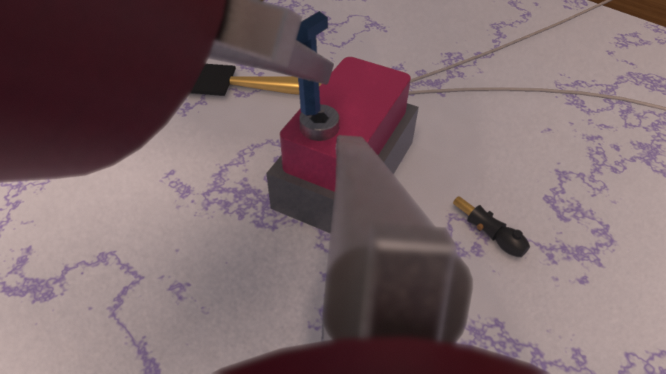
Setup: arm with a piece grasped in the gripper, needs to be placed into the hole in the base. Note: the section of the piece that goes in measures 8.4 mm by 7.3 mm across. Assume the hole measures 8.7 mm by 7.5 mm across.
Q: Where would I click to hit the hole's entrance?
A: (319, 116)
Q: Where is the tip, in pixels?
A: (310, 112)
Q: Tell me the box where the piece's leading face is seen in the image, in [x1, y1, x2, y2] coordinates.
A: [302, 108, 318, 115]
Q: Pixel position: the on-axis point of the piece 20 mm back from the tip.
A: (307, 66)
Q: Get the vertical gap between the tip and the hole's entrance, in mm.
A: 12
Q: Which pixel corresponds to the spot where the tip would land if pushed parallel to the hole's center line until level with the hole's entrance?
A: (311, 134)
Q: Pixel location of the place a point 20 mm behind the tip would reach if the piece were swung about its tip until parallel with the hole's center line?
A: (309, 72)
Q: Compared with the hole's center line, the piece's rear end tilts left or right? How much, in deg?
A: 2.5° left
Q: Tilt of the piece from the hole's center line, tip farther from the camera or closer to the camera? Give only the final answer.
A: closer
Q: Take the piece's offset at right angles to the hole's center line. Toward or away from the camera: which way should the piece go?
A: Away from the camera
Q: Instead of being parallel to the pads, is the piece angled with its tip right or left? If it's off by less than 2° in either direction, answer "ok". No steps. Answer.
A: right
